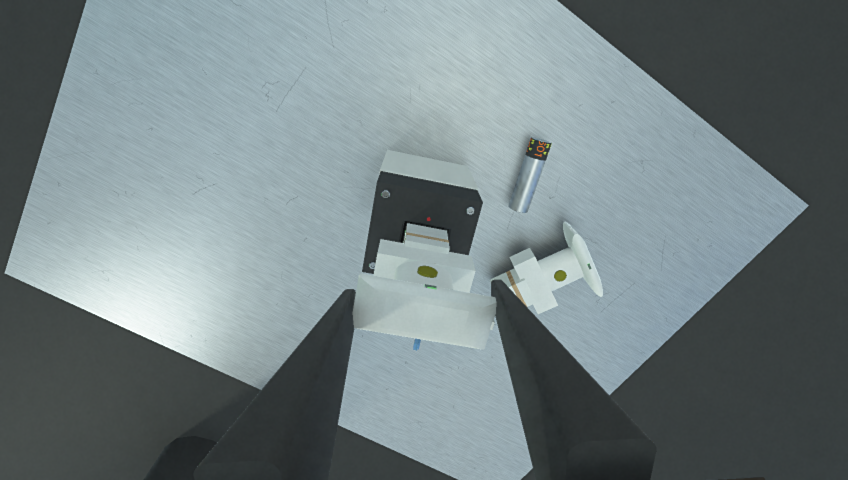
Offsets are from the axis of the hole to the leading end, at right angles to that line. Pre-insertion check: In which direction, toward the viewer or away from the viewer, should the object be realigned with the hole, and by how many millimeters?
Away from the viewer, 1 mm

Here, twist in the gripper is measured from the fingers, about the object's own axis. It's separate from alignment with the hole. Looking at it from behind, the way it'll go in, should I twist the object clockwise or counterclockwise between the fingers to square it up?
counterclockwise

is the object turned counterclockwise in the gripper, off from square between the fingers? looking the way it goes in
no

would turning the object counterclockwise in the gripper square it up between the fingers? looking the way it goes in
yes
